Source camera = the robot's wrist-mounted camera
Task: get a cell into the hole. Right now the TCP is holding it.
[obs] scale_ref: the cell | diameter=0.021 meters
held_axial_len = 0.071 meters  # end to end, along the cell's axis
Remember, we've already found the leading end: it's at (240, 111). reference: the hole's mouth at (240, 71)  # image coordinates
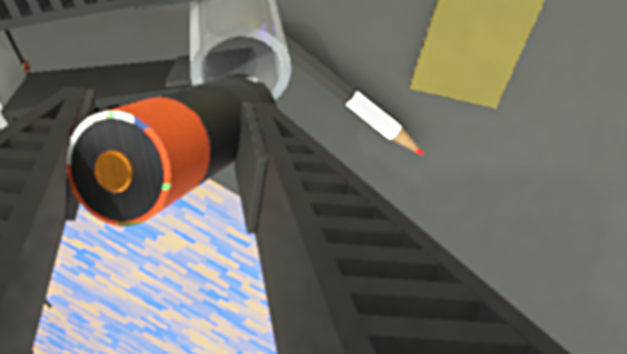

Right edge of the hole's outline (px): (281, 66)
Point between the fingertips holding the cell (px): (166, 129)
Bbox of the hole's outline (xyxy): [200, 36, 281, 104]
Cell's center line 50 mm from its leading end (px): (163, 147)
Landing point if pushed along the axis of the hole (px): (237, 85)
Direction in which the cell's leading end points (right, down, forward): [0.39, -0.14, 0.91]
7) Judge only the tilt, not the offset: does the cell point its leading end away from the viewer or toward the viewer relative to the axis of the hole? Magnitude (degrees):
Away, 29°
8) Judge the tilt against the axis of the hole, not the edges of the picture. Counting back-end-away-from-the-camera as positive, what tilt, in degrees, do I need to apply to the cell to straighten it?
29 degrees
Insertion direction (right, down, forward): [0.00, -0.56, 0.83]
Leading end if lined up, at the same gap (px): (243, 97)
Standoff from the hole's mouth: 13 mm
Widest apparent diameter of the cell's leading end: 76 px
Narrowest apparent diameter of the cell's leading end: 71 px
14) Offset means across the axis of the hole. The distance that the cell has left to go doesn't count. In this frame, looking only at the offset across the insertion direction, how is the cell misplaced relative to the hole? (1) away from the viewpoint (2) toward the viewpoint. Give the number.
1
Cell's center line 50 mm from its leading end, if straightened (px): (256, 247)
